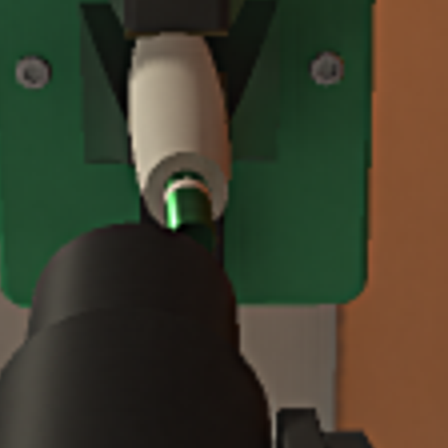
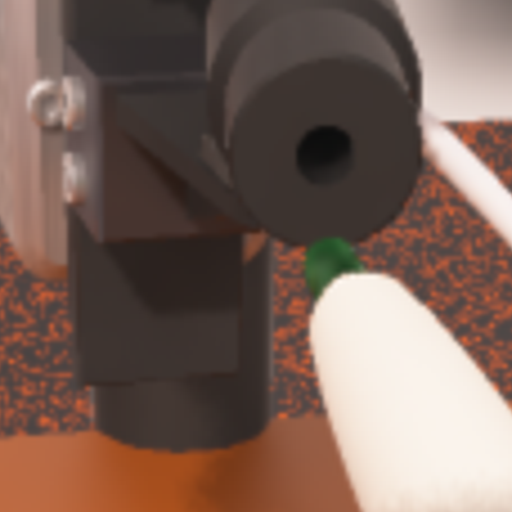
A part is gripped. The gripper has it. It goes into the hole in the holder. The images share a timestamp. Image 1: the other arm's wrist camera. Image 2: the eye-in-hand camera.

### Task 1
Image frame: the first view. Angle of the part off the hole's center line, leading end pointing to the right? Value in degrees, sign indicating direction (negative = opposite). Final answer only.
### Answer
2
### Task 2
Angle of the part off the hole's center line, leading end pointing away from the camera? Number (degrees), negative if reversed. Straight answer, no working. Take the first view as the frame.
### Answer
-6
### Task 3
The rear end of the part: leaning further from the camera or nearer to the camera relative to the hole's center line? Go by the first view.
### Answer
Further
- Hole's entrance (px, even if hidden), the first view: [134, 313]
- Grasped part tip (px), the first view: [191, 242]
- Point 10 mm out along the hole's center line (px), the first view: [137, 250]
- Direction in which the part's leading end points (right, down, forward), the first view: [0.06, 0.17, -0.98]
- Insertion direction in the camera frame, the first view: [0.03, 0.28, -0.96]
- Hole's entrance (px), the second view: [325, 156]
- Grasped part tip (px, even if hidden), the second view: [328, 263]
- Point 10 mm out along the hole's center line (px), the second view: [334, 200]
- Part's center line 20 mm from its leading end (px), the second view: [388, 372]
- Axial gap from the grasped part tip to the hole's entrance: 10.9 mm
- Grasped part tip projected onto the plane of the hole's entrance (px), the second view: [319, 211]
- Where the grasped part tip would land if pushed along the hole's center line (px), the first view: [193, 310]
